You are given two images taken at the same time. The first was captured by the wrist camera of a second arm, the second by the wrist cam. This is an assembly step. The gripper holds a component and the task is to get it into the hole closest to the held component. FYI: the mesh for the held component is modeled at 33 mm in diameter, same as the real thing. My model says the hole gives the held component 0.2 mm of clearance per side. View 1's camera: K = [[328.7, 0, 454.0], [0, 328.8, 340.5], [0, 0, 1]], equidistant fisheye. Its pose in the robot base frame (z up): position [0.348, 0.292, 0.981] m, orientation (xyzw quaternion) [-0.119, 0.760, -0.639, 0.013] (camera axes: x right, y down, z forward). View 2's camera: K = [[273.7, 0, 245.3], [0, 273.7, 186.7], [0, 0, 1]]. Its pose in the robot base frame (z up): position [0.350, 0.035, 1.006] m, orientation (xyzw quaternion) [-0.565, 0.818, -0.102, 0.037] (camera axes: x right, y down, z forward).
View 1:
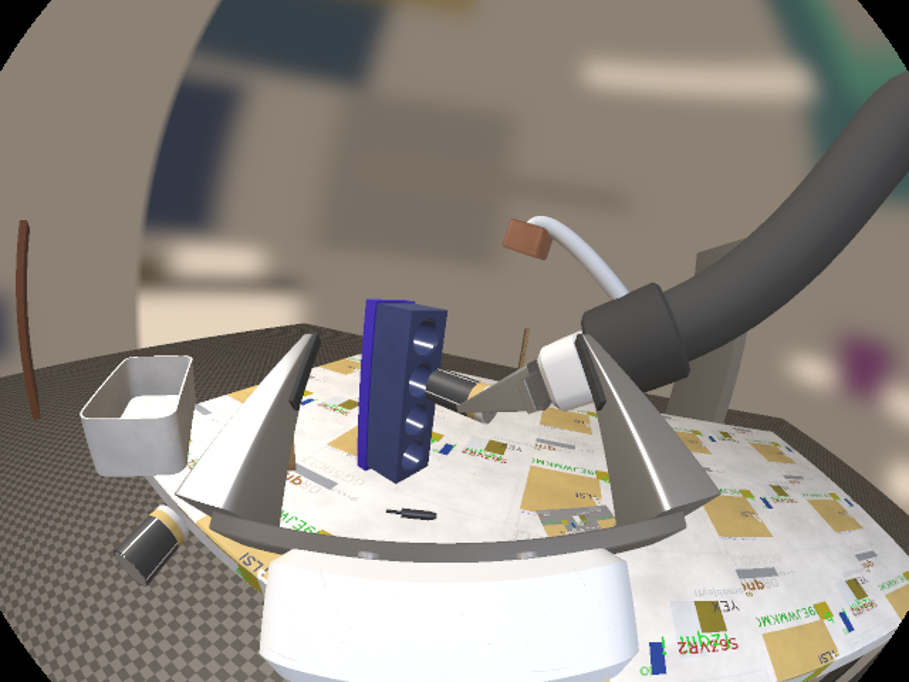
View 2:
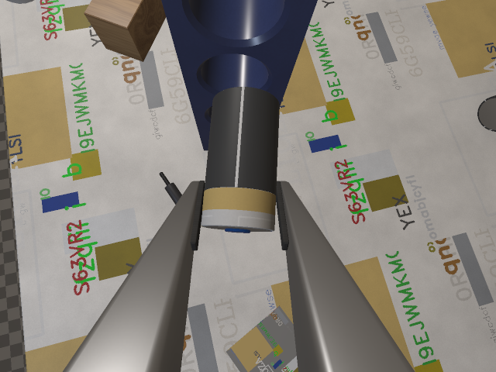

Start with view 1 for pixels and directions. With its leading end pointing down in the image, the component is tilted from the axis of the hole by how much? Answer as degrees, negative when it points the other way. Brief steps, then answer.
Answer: Leading end at [436, 385]
30 mm back along its center line: [462, 395]
If it were straight, that would be at [463, 394]
The difference has a component of 0.7 px down in the image
At about 1.12 px/mm, that's 0.7 / 1.12 = 0.6 mm
Its tail end leans asin(0.6 / 30) = 1° that way, so its leading end points up in the image
Final answer: -1

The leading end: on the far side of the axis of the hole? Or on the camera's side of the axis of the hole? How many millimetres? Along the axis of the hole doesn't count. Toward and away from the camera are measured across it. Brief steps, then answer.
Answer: View 1: leading end at [436, 385], hole at [422, 380]
View 2: leading end at [246, 104], hole at [234, 79]
Let g be the gap along the axis, d the offset away from view 1's camera, and s the offset downward in view 1
s ≈ -0.8 mm
In view 1 it looks 13.9 mm out along the axis: 0.81 g + 0.58 d = 13.9
In view 2 it looks 6.2 mm across the axis (right is positive): 0.93 d - 0.37 s = 6.2
Solving: g = 12.6 mm, d = 6.3 mm
Final answer: 6.3 mm to the far side

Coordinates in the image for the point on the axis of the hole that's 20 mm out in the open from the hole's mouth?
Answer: [439, 386]

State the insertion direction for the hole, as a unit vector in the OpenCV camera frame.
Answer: [-0.82, -0.21, 0.53]

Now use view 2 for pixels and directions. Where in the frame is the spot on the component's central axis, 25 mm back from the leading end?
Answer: [242, 153]

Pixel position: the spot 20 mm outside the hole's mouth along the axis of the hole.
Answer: [233, 116]

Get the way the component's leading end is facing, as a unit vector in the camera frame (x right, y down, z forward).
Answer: [0.06, -0.98, 0.20]

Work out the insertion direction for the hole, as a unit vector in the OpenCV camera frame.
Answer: [0.03, -0.98, 0.21]

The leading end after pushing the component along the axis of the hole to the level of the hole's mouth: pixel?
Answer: [246, 82]

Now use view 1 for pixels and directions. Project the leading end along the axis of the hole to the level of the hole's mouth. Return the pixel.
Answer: [426, 381]
